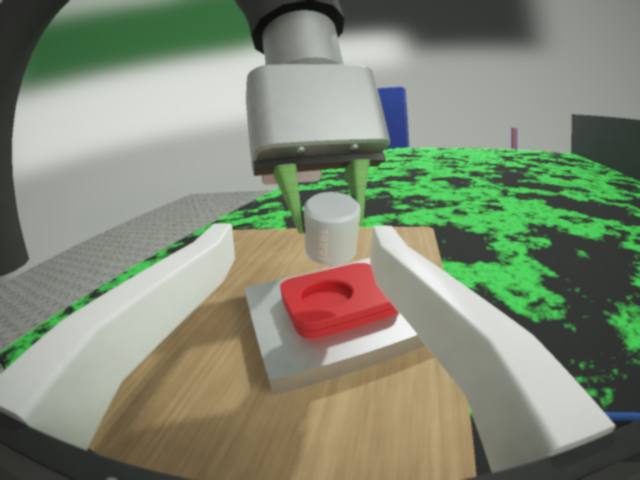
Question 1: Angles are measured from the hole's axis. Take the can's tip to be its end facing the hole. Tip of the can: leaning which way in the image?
Left
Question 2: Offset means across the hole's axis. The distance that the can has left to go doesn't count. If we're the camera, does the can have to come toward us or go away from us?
toward us
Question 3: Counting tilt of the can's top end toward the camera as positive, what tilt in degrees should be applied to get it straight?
-17°
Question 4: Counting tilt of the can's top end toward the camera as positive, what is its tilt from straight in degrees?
17°
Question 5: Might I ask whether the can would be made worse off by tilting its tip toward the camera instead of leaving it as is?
No
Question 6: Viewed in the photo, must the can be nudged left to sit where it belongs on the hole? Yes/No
Yes
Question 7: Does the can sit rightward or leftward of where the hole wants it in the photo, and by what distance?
Rightward, 6 mm
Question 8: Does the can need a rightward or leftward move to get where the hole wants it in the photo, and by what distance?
Leftward, 6 mm
